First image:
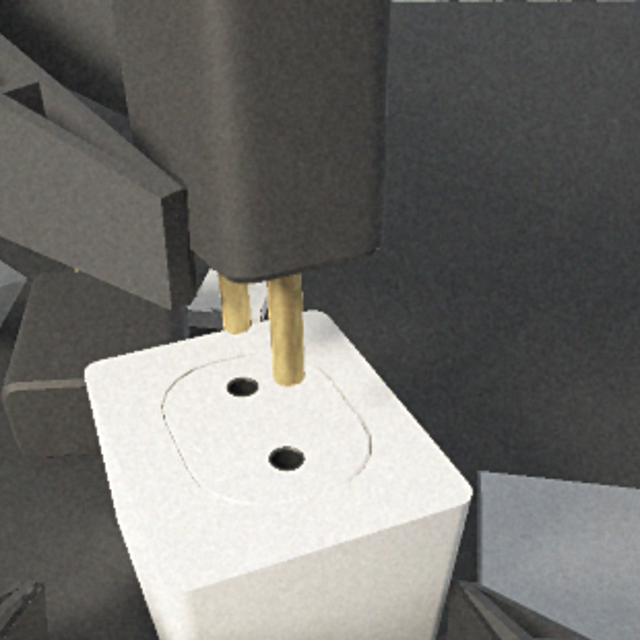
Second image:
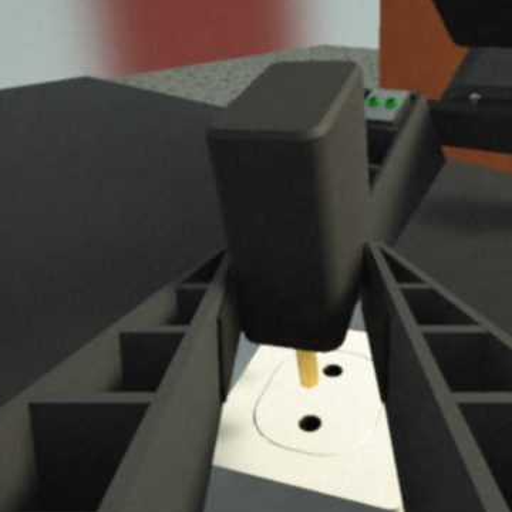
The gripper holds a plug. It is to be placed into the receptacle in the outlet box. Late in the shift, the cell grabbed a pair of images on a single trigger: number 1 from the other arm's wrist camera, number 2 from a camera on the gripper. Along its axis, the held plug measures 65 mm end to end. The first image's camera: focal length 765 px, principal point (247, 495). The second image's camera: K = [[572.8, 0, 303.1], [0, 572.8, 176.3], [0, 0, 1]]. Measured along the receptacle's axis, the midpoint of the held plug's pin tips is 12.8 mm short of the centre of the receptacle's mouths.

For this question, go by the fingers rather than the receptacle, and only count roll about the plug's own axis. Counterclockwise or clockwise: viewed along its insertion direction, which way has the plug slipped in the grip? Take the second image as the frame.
It has slipped clockwise in the grip.

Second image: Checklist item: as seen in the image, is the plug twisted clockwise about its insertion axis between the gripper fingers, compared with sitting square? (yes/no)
Yes

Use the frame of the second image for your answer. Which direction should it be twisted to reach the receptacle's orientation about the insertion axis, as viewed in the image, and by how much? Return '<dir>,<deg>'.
clockwise,2

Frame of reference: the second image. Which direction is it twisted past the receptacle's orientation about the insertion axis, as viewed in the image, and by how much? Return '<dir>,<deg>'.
counterclockwise,2

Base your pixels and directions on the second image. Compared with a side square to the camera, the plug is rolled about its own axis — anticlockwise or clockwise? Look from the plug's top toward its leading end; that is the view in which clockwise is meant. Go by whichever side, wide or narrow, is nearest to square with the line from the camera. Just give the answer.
clockwise

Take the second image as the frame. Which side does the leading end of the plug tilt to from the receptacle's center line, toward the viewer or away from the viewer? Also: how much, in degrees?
away, 8°

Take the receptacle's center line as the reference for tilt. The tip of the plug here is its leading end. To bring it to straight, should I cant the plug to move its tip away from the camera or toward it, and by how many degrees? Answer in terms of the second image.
Tip toward the camera, 8°
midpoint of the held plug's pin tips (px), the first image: (261, 353)
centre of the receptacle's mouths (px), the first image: (263, 420)
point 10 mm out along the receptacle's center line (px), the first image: (262, 369)
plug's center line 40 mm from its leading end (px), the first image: (238, 38)
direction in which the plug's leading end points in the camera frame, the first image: [0.08, 0.79, 0.60]
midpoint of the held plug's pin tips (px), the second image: (320, 351)
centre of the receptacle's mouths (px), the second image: (322, 395)
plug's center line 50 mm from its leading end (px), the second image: (299, 162)
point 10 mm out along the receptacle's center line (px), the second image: (320, 361)
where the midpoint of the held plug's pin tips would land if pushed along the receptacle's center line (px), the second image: (321, 395)
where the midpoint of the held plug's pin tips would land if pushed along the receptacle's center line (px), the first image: (263, 420)
